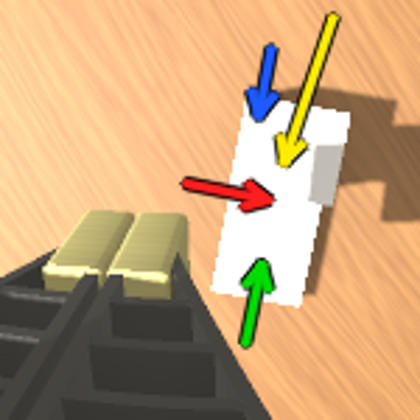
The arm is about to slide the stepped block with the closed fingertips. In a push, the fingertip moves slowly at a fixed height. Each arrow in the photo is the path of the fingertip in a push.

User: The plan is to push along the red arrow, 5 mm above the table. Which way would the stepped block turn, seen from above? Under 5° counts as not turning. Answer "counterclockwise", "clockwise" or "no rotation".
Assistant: counterclockwise

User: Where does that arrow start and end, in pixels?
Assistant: From [186, 183] to [268, 199]
